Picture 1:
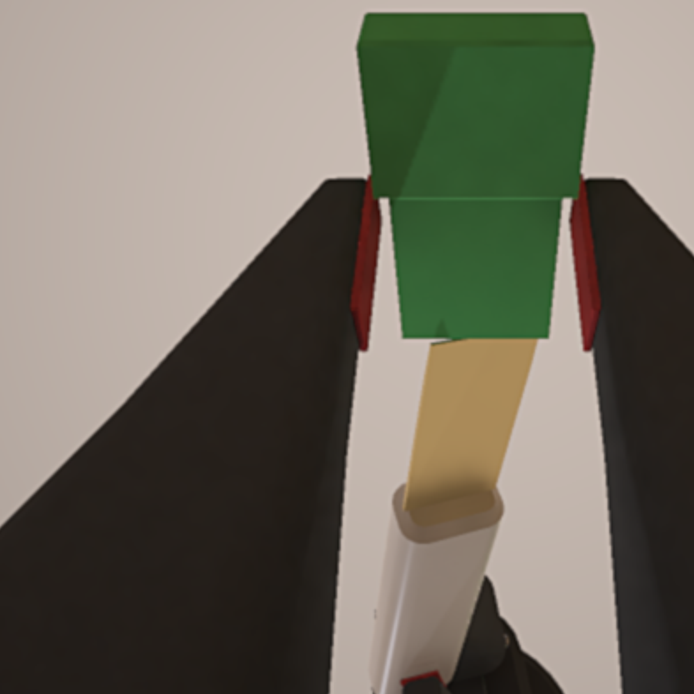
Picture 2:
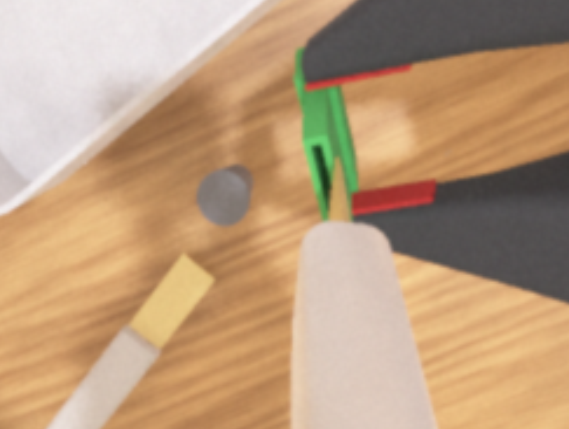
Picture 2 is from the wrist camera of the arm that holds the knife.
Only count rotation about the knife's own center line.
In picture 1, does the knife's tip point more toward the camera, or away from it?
toward
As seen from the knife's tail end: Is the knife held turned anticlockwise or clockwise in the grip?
clockwise
